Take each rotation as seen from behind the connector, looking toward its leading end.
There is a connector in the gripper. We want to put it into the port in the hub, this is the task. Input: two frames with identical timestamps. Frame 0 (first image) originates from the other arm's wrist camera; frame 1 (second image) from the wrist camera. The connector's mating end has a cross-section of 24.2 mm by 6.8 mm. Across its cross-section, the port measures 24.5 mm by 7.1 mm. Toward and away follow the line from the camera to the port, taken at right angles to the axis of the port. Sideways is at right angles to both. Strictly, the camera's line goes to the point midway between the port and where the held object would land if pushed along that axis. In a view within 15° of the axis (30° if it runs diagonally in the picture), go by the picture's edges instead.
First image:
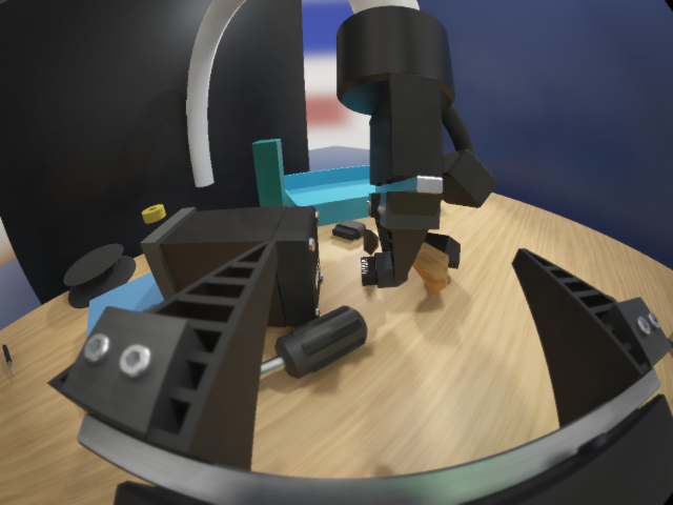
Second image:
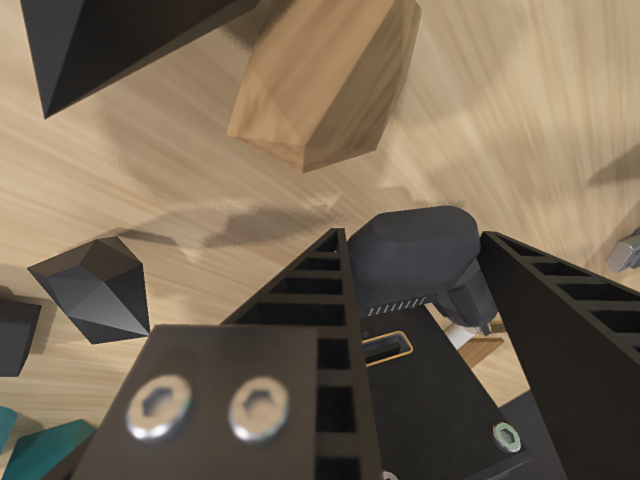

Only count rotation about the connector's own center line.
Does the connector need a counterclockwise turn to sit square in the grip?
no
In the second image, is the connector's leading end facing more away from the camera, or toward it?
away
